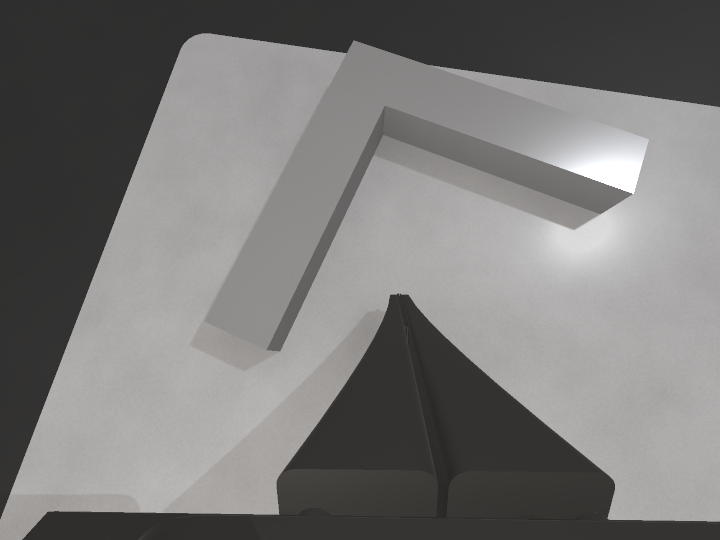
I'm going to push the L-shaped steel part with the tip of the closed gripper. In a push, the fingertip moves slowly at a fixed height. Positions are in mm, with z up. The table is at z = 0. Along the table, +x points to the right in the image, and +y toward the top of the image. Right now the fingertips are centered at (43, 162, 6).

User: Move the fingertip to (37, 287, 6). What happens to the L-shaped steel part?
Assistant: It slides along with almost no turn.

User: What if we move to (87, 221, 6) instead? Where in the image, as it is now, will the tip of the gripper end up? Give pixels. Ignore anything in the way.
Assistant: (510, 163)
